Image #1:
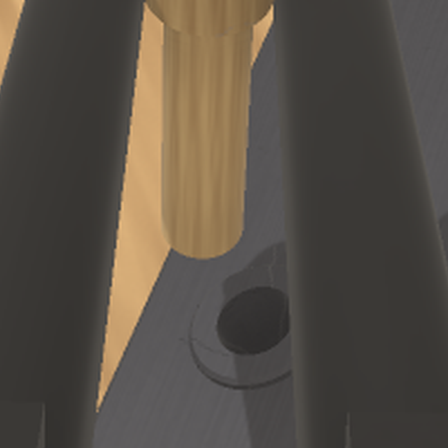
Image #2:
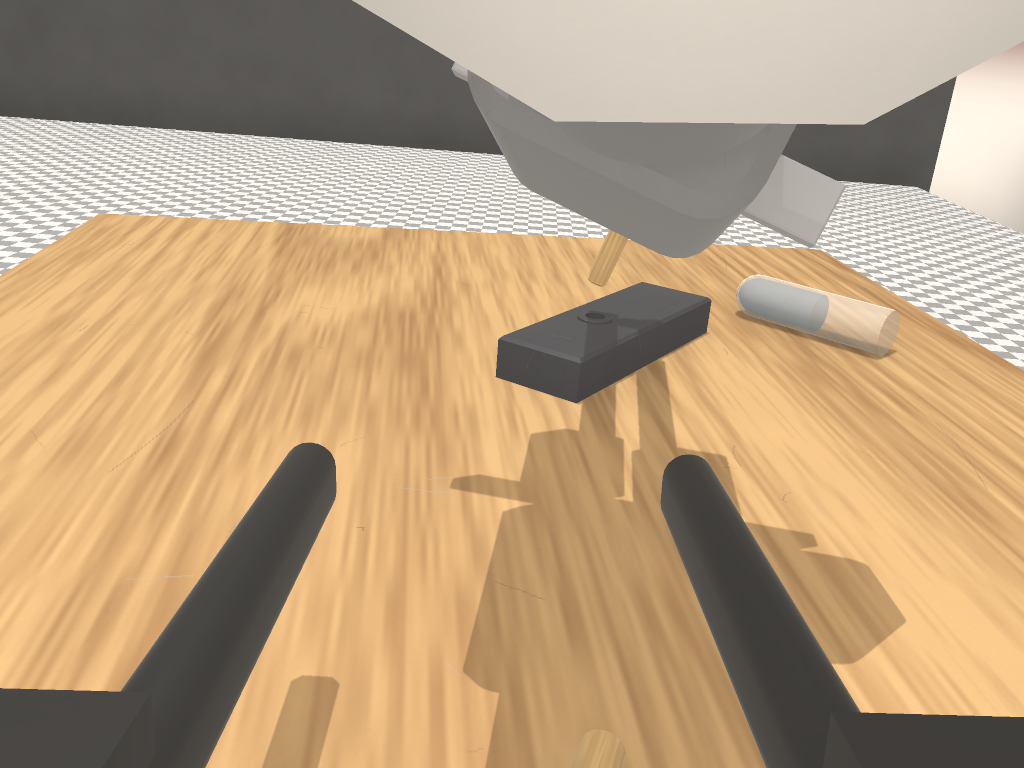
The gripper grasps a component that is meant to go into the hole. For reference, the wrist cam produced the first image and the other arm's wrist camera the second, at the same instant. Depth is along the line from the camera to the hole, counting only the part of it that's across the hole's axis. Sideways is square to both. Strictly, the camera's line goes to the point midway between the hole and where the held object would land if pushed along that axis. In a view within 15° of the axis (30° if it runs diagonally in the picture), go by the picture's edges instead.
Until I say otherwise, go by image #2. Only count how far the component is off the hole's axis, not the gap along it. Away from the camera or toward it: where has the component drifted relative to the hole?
Away from it
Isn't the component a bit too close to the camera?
No
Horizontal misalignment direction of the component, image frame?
left
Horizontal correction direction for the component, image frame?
right
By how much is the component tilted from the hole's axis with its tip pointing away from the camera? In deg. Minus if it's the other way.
4
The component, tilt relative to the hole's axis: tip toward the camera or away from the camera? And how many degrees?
4° away
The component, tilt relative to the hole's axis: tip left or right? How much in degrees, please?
19° left
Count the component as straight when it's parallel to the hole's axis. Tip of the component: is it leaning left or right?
Left.
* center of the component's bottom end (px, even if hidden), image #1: (201, 229)
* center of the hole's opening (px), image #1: (255, 320)
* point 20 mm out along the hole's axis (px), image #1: (186, 177)
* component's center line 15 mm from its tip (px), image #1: (205, 113)
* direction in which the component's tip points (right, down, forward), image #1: [-0.03, 0.80, 0.60]
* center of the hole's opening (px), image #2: (595, 315)
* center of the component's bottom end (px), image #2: (595, 282)
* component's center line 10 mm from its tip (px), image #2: (607, 257)
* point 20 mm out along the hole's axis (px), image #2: (601, 261)
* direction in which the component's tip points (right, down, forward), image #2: [-0.38, 0.81, 0.44]
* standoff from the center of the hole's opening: 12.0 mm
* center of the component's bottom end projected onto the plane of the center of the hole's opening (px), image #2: (592, 314)
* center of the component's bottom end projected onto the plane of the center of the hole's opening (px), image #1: (241, 313)
